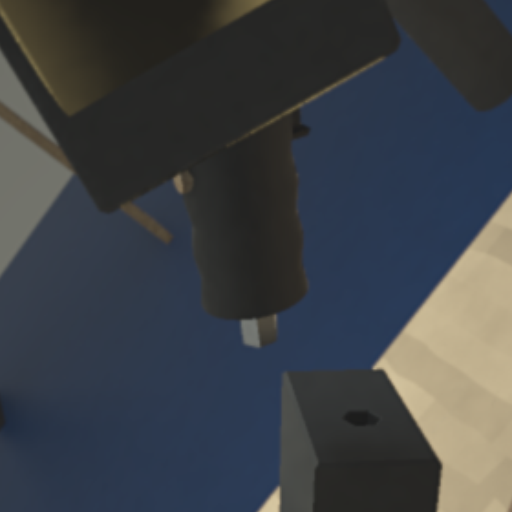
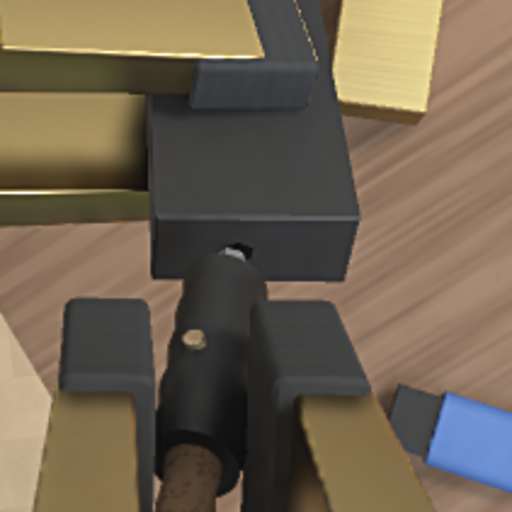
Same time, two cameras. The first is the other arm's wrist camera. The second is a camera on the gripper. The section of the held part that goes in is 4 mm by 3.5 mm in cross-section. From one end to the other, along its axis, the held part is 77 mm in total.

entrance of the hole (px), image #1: (362,417)
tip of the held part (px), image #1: (261,337)
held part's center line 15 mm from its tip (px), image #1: (243,204)
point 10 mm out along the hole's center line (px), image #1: (367,335)
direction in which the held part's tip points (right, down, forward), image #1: [0.11, 0.78, 0.61]
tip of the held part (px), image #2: (230,259)
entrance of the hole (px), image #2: (236,253)
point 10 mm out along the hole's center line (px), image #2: (242,314)
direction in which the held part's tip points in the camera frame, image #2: [0.21, -0.59, 0.78]
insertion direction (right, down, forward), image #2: [0.02, -0.72, 0.70]
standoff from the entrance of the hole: 11 mm
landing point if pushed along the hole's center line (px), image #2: (224,192)
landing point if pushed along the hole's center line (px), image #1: (260,431)

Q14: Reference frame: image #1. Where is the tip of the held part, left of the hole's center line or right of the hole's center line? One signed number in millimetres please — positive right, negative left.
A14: -11

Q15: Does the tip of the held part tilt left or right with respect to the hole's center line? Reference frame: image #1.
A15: right

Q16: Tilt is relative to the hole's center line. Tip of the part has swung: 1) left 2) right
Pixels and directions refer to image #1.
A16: 2

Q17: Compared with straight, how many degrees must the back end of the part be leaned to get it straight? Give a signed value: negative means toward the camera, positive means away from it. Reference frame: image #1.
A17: +13°

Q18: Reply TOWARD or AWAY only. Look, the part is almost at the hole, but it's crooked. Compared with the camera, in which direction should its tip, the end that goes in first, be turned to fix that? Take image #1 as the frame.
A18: TOWARD

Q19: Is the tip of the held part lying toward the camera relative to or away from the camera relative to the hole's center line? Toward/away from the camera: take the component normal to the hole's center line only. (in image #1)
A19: toward

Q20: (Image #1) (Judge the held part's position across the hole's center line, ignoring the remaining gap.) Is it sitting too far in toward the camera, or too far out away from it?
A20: Too far in toward the camera

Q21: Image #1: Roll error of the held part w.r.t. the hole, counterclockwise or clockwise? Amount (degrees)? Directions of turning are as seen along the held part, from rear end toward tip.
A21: counterclockwise, 21°

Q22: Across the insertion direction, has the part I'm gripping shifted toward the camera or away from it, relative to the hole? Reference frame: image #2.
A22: It has shifted toward the camera.

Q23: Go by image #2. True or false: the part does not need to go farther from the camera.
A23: False
